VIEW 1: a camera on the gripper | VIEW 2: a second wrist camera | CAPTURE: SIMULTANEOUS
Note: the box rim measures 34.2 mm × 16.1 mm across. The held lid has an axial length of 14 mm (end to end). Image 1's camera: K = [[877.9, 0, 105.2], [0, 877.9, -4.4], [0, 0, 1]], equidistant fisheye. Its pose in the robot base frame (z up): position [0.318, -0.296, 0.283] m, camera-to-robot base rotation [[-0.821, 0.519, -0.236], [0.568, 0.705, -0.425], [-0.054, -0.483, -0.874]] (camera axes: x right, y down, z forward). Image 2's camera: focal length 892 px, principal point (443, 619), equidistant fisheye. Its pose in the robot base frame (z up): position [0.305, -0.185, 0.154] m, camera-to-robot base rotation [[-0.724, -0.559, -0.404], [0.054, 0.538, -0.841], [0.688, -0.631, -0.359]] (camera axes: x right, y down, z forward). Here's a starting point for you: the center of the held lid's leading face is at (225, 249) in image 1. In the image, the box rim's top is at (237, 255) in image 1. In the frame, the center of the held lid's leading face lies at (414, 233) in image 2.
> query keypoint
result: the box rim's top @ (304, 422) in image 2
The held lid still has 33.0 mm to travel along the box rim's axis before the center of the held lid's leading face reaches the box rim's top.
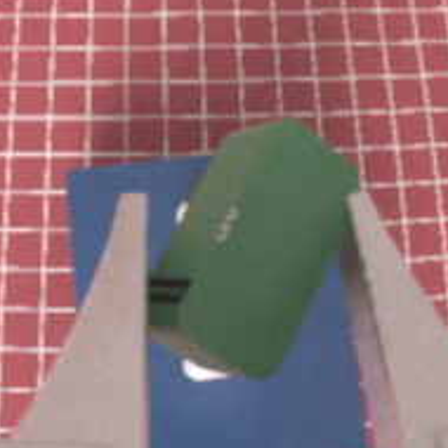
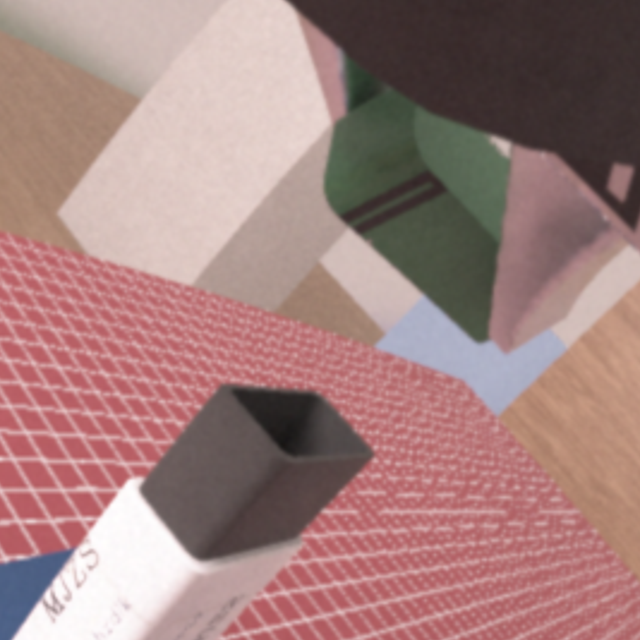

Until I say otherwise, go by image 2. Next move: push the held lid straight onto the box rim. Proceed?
Not yet. Tilt the held lid's top 19° to the left and 23° further from the camera, pivoting on its leading end. Roll it 35° anticlockwise, as seen from its top. Move the held lid 7.2 mm to the right and 3.0 mm further from the camera. Then guide it straight on.
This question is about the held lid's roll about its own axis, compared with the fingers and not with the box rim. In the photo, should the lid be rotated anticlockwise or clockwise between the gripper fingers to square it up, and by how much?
It should be rotated 31° anticlockwise between the fingers.
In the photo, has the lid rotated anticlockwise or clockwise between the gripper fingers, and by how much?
It has rotated 31° clockwise between the fingers.
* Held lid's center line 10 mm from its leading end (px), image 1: (260, 248)
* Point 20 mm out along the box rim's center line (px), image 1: (247, 231)
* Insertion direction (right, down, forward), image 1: [0.05, 0.48, 0.87]
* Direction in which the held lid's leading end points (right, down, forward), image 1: [-0.41, 0.27, 0.87]
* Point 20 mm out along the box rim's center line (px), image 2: (391, 328)
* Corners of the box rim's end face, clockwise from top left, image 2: (214, 382), (319, 390), (379, 456), (284, 463)
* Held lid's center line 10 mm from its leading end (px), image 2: (473, 206)
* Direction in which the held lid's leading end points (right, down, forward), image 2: [-0.82, 0.17, 0.55]
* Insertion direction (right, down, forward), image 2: [-0.69, 0.63, 0.36]
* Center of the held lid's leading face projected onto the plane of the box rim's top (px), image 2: (265, 396)
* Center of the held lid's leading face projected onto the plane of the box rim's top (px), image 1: (213, 285)
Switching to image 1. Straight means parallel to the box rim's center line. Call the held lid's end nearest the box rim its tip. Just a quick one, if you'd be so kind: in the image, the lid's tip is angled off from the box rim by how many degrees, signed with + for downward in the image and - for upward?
-11°
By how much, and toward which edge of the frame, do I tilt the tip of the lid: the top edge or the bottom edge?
11° toward the bottom edge
